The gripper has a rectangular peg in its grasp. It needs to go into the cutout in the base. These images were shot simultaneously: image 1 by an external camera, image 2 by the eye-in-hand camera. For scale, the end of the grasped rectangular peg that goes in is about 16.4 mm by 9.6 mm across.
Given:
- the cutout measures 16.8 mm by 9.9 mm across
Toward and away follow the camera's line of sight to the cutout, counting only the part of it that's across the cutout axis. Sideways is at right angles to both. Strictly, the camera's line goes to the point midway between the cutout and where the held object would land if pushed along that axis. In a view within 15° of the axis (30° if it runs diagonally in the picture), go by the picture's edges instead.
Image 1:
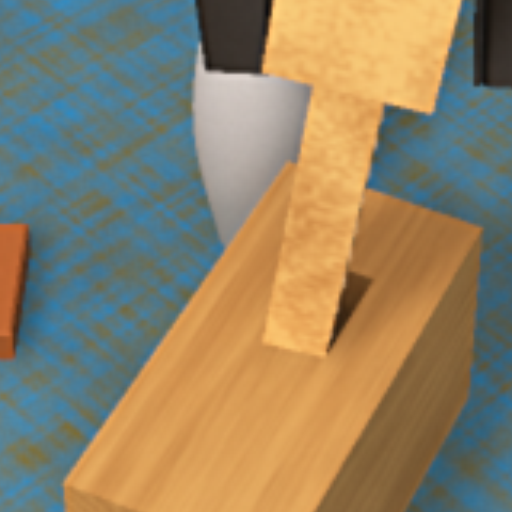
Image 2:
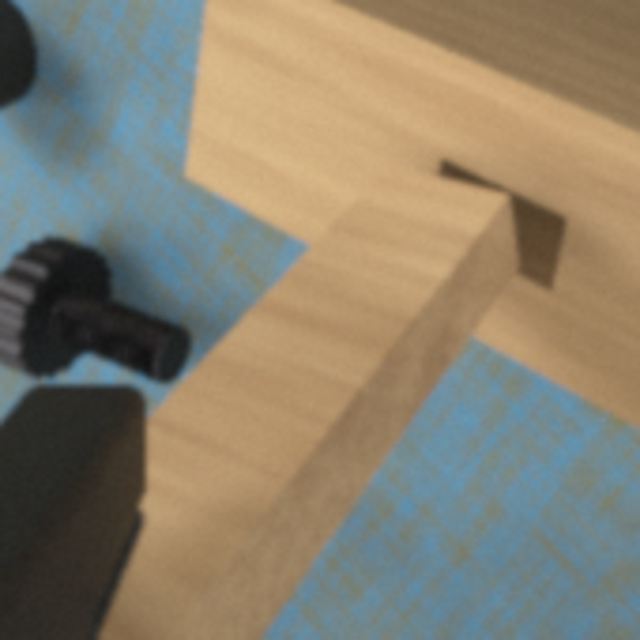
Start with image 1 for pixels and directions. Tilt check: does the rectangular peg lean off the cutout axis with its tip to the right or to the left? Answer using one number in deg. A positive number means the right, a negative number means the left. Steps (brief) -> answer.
Tip at (305, 308)
50 mm back along its center line: (352, 86)
If it were straight, that would be at (307, 68)
The difference has a component of 45.2 px to the right
At about 7.3 px/mm, that's 45.2 / 7.3 = 6.2 mm
Its tail end leans asin(6.2 / 50) = 7° that way, so its tip points to the left
Final answer: -7
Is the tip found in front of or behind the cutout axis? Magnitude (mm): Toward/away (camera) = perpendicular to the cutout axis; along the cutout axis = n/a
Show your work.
Image 1: tip at (305, 308), cutout at (322, 305)
Image 2: tip at (452, 214), cutout at (495, 223)
Let g be the gap along the axis, d the offset away from image 1's camera, and s the offset to the right in image 1
s ≈ -2.6 mm
In image 1 it looks -0.5 mm out along the axis: 0.66 g + 0.75 d = -0.5
In image 2 it looks 2.9 mm out along the axis: 0.65 g - 0.59 d + 0.48 s = 2.9
Solving: g = 3.2 mm, d = -3.5 mm
Final answer: In front, 3.5 mm
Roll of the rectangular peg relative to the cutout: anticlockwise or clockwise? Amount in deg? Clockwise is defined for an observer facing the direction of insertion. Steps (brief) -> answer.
Across its tip, its midline runs from (274, 301) to (335, 316)
Matched to the cutout, that would run from (276, 295) to (333, 321)
So it's rolled about 14° anticlockwise
Final answer: Anticlockwise, 14°
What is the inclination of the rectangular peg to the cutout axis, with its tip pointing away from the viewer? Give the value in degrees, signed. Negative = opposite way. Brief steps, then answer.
If it were straight, the rectangular peg would be seen about 42° from end-on
It's seen about 39° from end-on
Its tail end leans 42 - 39 = 3° toward the viewer, so its tip points away from the viewer
Final answer: 3
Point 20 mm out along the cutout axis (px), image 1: (323, 216)
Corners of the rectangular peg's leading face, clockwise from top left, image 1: (285, 261), (346, 275), (325, 357), (262, 342)
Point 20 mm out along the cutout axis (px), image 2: (408, 321)
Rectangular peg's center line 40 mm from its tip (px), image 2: (223, 494)
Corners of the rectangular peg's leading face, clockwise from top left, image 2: (389, 164), (509, 194), (518, 267), (399, 233)
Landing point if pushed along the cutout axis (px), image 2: (465, 201)
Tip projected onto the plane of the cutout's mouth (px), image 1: (304, 322)
